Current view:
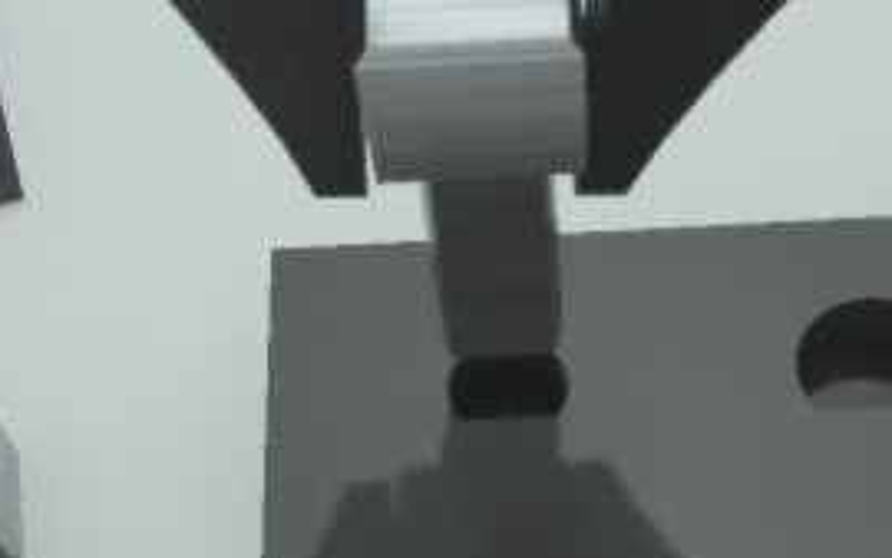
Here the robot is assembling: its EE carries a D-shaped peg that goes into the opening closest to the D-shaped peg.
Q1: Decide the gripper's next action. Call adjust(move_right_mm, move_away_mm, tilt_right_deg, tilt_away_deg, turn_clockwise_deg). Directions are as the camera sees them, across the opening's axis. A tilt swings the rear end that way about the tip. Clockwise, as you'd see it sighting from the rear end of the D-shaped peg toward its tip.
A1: adjust(-0.1, 0.1, 0, 0, 0)
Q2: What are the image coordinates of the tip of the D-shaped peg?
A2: (502,329)
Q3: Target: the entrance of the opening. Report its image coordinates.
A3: (507,386)
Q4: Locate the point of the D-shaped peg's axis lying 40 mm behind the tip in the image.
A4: (471,25)
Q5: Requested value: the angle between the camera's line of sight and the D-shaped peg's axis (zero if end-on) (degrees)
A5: 34°
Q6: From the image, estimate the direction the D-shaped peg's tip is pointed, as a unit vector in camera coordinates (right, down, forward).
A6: [0.00, 0.44, 0.90]
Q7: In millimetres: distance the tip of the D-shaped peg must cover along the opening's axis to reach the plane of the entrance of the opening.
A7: 11 mm
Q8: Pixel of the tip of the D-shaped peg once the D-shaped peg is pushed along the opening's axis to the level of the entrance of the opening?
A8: (508,387)
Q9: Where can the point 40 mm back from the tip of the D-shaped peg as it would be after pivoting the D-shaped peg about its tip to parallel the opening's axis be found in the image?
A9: (471,25)
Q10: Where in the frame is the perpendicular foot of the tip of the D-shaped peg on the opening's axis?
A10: (501,328)
